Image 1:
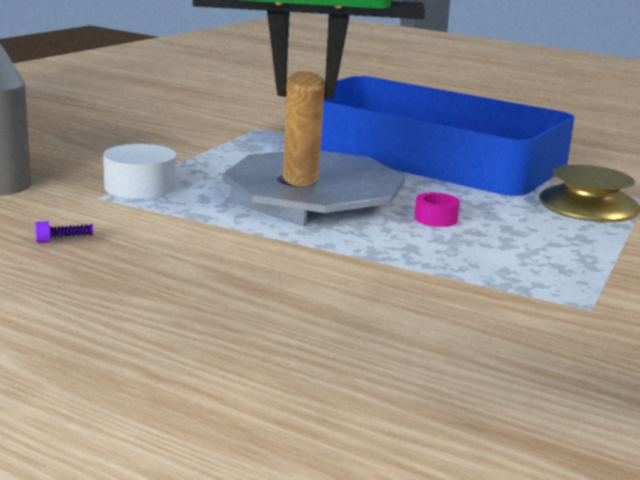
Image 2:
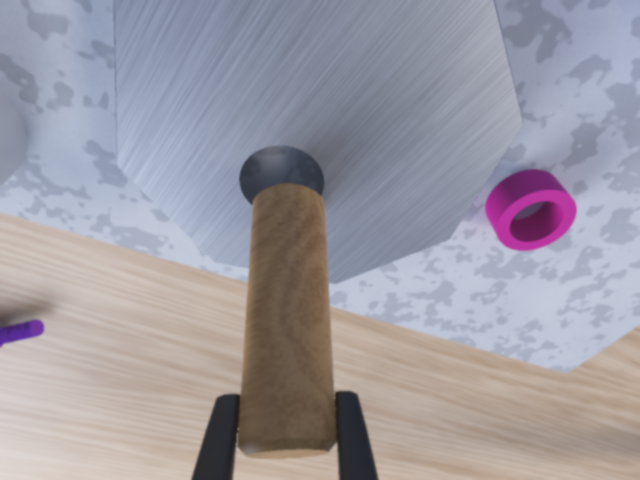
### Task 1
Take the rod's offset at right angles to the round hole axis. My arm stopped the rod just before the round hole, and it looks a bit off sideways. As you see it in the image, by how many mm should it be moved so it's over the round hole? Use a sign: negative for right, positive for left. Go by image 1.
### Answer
+2 mm
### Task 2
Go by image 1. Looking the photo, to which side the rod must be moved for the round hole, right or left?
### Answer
Left
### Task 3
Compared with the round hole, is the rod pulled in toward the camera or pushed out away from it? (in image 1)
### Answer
Pulled in
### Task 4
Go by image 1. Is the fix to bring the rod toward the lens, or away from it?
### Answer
Away from the lens, 5 mm.
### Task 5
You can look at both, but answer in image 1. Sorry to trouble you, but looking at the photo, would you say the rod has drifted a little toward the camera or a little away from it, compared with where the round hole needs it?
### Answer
toward
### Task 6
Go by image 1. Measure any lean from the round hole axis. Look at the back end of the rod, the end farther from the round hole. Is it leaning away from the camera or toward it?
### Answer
Toward it
